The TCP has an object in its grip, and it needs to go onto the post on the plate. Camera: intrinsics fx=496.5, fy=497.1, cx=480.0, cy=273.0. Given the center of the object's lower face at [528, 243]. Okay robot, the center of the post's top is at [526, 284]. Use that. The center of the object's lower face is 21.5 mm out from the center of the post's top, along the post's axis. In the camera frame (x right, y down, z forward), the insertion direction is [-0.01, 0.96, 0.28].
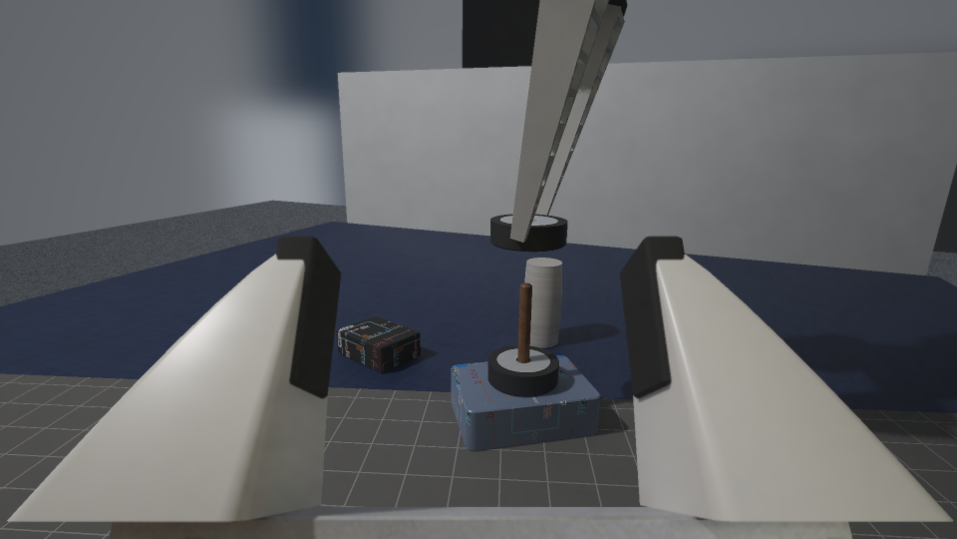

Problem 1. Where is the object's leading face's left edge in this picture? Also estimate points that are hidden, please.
[490, 241]

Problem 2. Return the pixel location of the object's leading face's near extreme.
[527, 252]

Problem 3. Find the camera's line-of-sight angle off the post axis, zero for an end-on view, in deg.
73°

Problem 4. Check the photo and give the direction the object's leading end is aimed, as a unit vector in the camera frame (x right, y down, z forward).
[-0.01, 0.96, 0.28]

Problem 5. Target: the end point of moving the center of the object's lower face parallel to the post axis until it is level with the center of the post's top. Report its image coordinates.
[526, 284]
